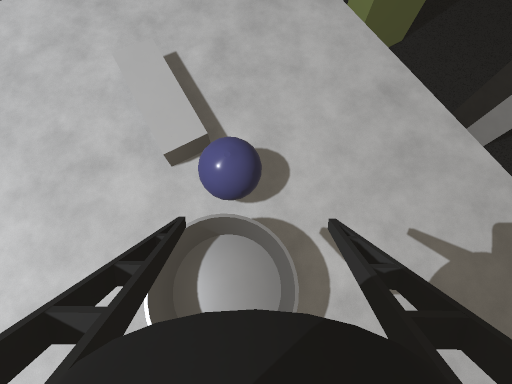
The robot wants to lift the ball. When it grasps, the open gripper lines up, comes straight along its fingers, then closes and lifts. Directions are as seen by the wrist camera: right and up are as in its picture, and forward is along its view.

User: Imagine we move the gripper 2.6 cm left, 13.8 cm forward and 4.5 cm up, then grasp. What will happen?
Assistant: It's held firmly, and lifts cleanly.

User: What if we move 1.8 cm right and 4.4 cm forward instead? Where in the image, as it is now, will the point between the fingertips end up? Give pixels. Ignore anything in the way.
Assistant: (279, 216)

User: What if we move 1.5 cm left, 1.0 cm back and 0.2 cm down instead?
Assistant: (231, 228)

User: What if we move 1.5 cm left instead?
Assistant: (233, 223)

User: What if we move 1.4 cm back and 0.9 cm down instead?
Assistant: (256, 240)

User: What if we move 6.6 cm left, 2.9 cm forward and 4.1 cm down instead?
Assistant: (166, 273)

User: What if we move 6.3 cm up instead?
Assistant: (256, 122)

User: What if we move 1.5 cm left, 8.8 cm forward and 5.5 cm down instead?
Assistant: (241, 270)
